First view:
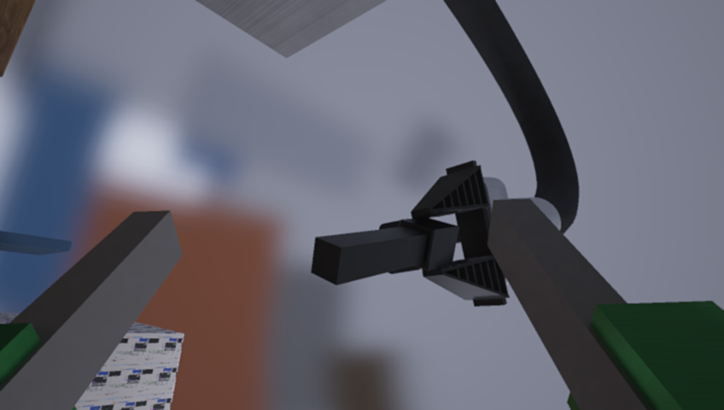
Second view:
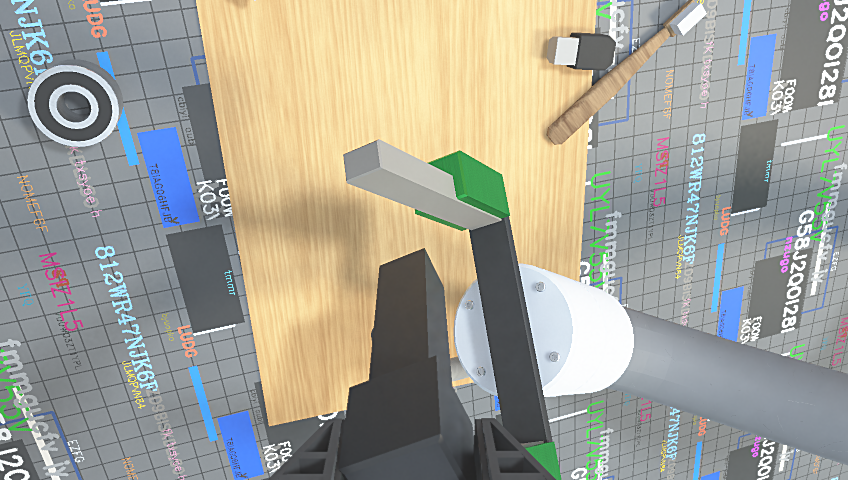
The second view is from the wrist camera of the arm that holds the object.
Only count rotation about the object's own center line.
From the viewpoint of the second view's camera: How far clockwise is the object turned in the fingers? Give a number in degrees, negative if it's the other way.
-24
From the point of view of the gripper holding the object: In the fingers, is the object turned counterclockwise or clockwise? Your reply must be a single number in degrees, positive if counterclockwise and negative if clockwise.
24
